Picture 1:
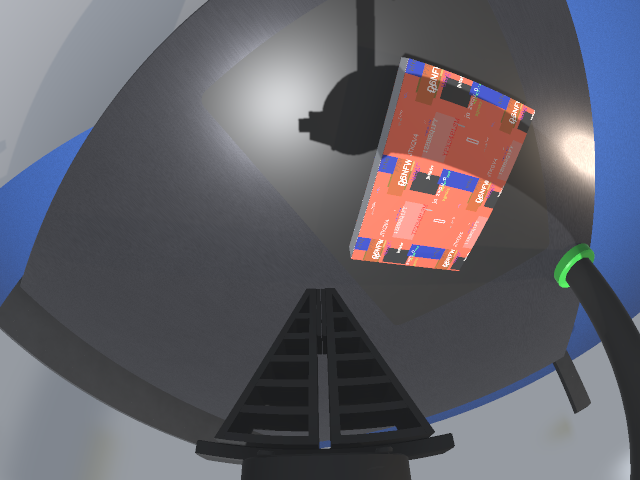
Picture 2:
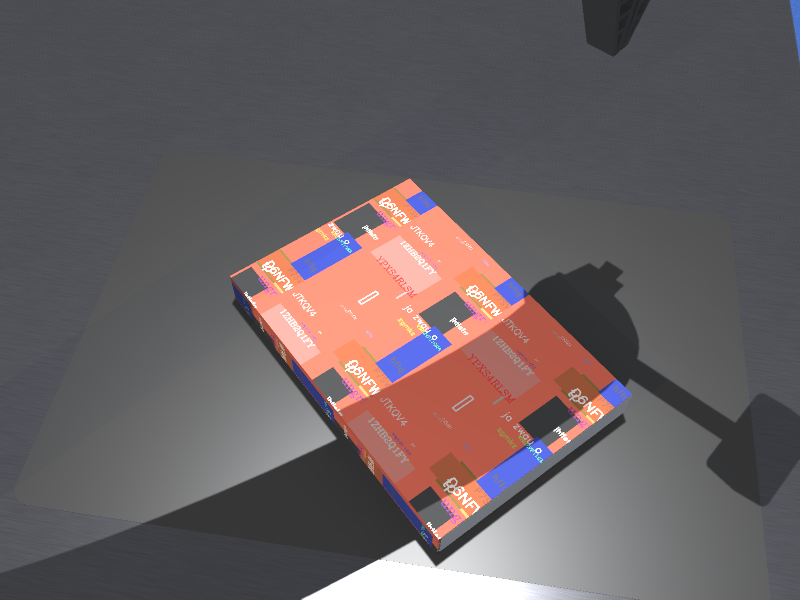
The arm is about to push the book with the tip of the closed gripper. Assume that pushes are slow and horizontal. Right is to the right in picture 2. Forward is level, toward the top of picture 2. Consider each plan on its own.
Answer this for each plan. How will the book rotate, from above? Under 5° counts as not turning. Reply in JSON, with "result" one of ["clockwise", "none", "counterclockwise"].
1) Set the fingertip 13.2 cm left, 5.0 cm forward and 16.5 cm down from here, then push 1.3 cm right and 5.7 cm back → {"result": "none"}
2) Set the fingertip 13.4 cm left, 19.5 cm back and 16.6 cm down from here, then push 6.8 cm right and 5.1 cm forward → {"result": "counterclockwise"}
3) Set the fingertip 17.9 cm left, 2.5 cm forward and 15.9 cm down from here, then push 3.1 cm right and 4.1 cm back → {"result": "none"}
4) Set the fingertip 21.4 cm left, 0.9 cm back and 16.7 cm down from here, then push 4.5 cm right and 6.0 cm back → {"result": "counterclockwise"}
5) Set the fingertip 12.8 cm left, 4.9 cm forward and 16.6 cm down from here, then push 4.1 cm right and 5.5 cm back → {"result": "clockwise"}
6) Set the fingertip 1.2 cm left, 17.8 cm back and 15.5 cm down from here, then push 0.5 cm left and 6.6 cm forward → {"result": "counterclockwise"}
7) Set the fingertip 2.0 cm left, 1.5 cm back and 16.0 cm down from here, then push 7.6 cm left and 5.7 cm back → {"result": "counterclockwise"}
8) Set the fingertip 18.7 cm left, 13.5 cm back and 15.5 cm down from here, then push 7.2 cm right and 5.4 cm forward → {"result": "clockwise"}
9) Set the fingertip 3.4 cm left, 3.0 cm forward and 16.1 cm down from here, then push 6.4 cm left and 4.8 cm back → {"result": "counterclockwise"}
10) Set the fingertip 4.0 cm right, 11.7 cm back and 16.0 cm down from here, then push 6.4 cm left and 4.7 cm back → {"result": "clockwise"}
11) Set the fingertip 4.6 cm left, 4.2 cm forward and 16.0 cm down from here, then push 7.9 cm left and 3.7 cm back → {"result": "counterclockwise"}
